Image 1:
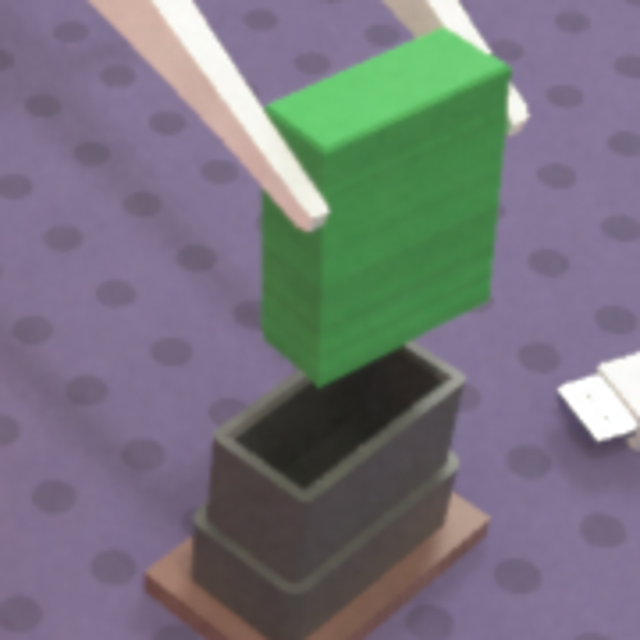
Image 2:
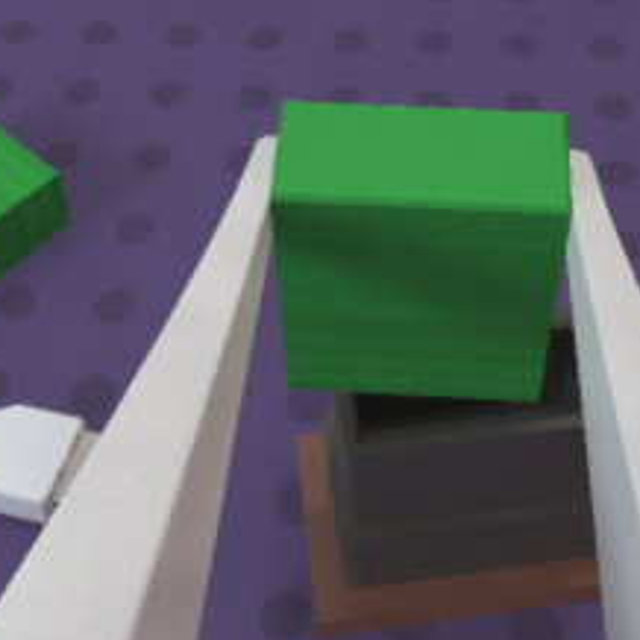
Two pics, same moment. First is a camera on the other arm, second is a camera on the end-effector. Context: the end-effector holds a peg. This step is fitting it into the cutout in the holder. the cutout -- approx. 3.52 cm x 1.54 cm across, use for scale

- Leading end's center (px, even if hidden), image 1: [375, 322]
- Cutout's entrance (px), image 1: [340, 406]
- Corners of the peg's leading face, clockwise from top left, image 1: [267, 341], [428, 263], [483, 303], [319, 386]
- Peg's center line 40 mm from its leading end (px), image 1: [385, 117]
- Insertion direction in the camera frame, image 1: [0.02, 0.66, 0.75]
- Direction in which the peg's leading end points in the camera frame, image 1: [0.09, 0.71, 0.70]
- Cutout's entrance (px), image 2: [471, 378]
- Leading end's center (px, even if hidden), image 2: [414, 349]
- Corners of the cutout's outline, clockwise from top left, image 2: [348, 350], [573, 322], [599, 406], [362, 437]
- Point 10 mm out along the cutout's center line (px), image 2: [473, 337]
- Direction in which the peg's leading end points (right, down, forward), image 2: [0.01, 0.66, 0.75]
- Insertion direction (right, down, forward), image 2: [0.03, 0.74, 0.68]
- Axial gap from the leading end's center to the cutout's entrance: 11.7 mm
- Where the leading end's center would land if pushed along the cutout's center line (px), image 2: [414, 396]
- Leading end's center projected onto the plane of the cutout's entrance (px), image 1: [367, 373]
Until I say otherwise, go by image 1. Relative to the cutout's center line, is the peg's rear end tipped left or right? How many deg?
Left, 5°
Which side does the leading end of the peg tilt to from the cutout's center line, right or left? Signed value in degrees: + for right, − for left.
5
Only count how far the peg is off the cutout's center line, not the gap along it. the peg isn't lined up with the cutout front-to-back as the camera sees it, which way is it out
back, away from the camera
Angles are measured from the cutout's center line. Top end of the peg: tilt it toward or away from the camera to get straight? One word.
toward
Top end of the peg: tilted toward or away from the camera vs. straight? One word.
away
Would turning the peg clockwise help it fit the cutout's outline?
No.
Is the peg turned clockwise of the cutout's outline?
Yes.
